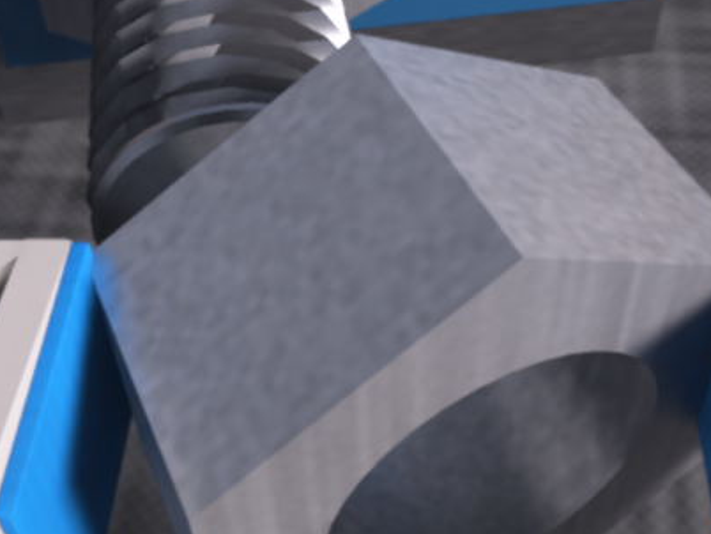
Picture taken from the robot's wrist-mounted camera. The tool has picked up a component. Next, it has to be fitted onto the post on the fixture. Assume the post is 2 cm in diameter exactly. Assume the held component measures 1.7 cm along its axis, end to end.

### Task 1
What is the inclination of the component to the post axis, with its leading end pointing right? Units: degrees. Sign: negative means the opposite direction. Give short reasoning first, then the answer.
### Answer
Leading end at [361, 262]
10 mm back along its center line: [435, 383]
If it were straight, that would be at [386, 396]
The difference has a component of 50.7 px right
At about 17.51 px/mm, that's 50.7 / 17.51 = 2.9 mm
Its tail end leans asin(2.9 / 10) = 17° that way, so its leading end points left
Answer: -17

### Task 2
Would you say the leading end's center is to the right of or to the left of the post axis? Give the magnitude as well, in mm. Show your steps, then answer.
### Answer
Leading end at [361, 262], post at [241, 224]
Gap along the axis ≈ 4.7 mm
Pushed straight on, it lands at [350, 208]
Its miss has a component of 110.1 px right
Scale that way ≈ 15.33 px/mm
Offset = 110.1 / 15.33 = 7.2 mm
Answer: 7.2 mm right
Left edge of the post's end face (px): [102, 245]
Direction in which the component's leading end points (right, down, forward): [-0.43, -0.64, 0.64]
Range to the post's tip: 7.5 cm
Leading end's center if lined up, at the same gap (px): [247, 280]
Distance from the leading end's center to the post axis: 7.2 mm
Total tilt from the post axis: 17°
